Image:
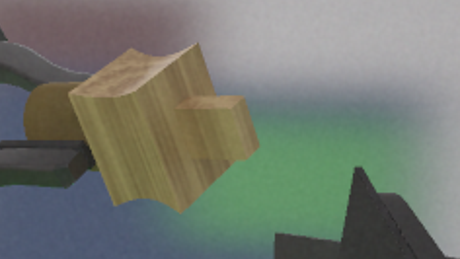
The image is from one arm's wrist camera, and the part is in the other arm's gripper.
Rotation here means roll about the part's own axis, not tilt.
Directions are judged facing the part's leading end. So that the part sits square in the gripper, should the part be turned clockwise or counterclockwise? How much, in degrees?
Counterclockwise, 7.9°

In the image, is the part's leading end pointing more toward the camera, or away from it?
Toward
